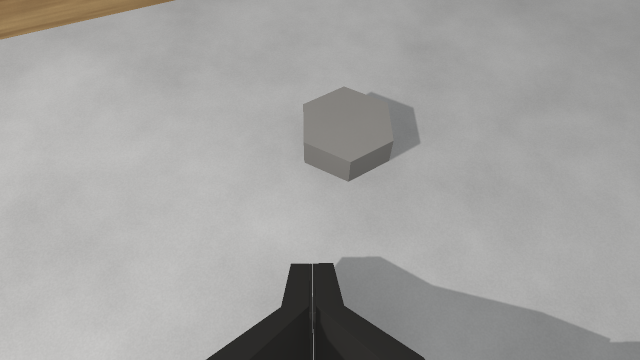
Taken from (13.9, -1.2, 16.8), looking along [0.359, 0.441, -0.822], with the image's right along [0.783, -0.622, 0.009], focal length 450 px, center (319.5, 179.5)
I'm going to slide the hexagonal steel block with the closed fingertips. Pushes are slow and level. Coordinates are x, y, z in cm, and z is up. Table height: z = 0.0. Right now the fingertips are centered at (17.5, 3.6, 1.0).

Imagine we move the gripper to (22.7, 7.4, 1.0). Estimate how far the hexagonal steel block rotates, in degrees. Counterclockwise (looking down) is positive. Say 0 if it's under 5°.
7

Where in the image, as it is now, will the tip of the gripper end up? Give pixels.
(350, 157)

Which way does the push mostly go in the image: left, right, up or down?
up

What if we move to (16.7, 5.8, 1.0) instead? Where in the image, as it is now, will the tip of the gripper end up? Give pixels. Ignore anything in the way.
(259, 260)
